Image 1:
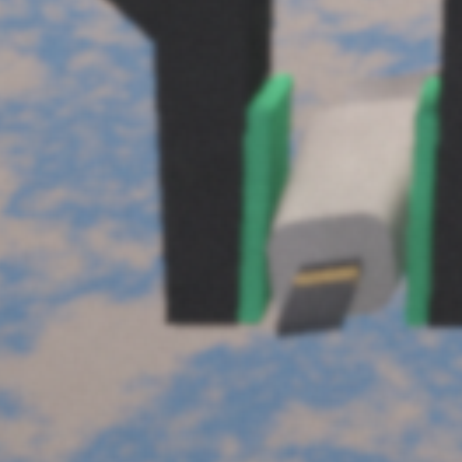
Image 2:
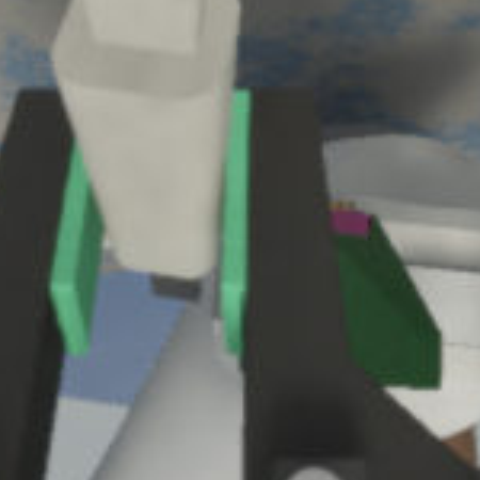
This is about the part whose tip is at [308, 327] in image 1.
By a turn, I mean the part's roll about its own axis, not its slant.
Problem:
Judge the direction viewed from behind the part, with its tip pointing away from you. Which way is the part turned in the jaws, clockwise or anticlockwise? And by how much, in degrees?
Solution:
Clockwise, 9°
